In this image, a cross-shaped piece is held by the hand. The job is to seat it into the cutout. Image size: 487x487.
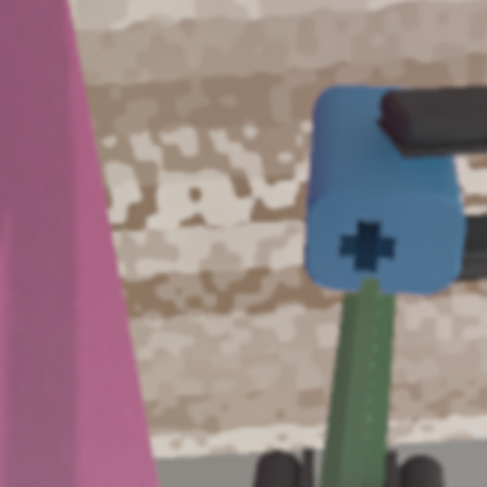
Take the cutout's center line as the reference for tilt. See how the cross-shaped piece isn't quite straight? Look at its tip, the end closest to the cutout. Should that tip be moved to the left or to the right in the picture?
Left
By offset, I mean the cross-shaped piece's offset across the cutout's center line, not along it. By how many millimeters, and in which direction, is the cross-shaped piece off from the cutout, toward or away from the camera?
1.4 mm toward the camera
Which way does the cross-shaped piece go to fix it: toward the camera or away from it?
Away from the camera, 1.4 mm.
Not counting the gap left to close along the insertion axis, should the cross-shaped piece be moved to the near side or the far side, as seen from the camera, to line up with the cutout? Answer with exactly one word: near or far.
far
